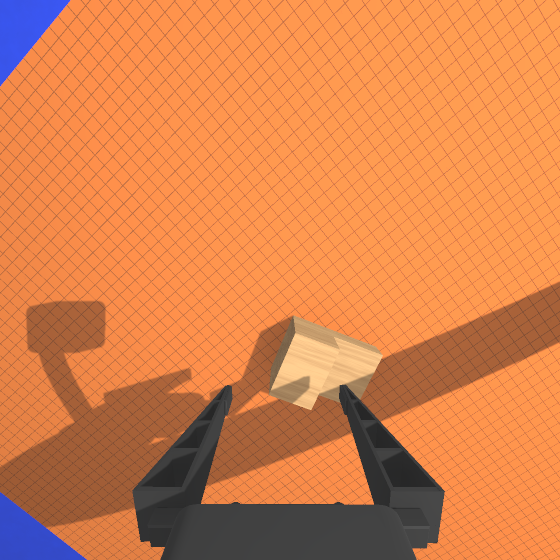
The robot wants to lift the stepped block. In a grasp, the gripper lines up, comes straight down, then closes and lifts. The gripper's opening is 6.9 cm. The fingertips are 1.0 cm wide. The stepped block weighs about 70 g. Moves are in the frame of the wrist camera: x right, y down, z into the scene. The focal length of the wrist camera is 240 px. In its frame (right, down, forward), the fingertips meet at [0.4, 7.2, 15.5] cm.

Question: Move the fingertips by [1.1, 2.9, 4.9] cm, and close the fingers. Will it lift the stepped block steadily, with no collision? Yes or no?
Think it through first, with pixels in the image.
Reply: Open fingertips: [256, 398] and [337, 398]
Their height above the table: 2.3 cm
Way in: clear.
The fingers overlap it by 1.6 cm from their tips.
They meet a corner or a slope.
That's too steep for friction to hold.
Answer: No
